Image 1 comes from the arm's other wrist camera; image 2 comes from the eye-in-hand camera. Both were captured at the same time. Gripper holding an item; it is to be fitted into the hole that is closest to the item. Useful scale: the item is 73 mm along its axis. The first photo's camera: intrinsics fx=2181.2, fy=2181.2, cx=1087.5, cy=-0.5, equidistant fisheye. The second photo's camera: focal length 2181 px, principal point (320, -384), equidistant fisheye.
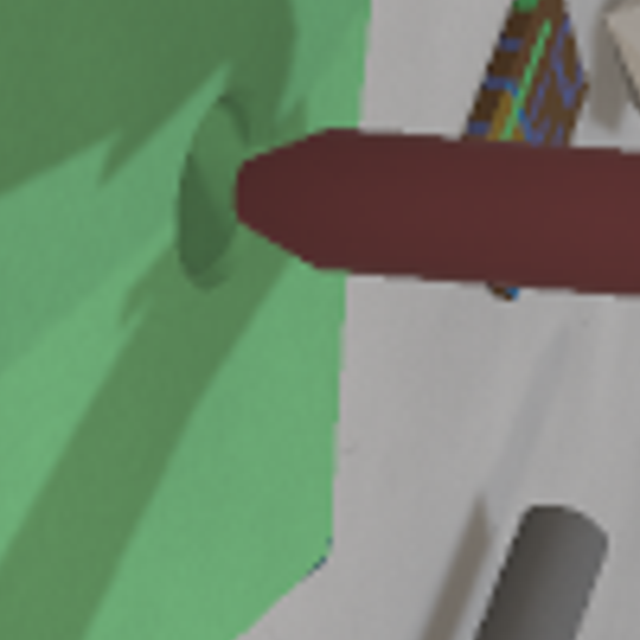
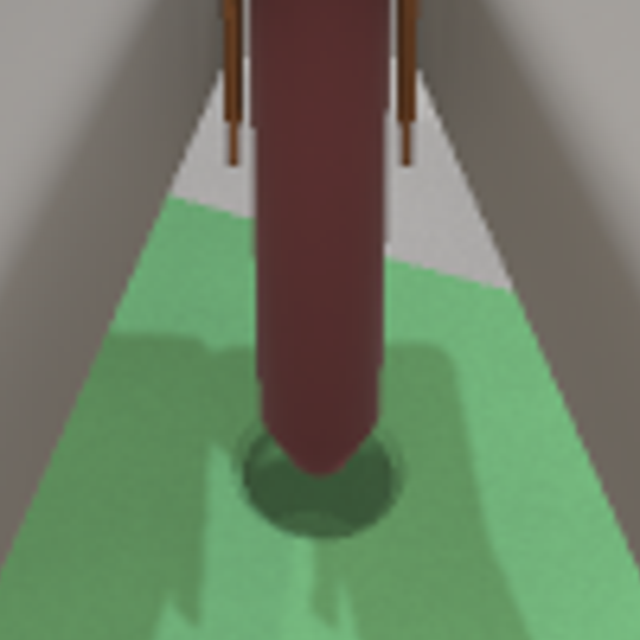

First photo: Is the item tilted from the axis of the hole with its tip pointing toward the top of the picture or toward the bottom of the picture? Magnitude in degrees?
7° down
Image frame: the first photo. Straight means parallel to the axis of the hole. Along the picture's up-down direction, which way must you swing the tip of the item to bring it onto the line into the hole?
Upward
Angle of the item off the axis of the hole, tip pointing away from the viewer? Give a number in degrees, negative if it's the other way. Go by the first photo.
-4
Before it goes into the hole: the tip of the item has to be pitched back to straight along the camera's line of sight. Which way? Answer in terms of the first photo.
Away from the lens
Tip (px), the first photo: (245, 192)
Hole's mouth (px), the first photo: (224, 188)
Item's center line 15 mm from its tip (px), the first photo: (472, 211)
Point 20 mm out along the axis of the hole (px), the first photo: (516, 251)
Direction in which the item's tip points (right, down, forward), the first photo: [-1.00, -0.06, -0.03]
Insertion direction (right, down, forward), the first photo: [-0.98, -0.17, 0.06]
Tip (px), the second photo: (319, 456)
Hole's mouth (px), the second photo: (318, 467)
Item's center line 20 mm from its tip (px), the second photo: (319, 265)
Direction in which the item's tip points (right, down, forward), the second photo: [0.00, 0.90, 0.45]
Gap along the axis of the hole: 0.1 cm
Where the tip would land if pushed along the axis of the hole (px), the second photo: (318, 466)
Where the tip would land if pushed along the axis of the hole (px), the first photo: (224, 187)
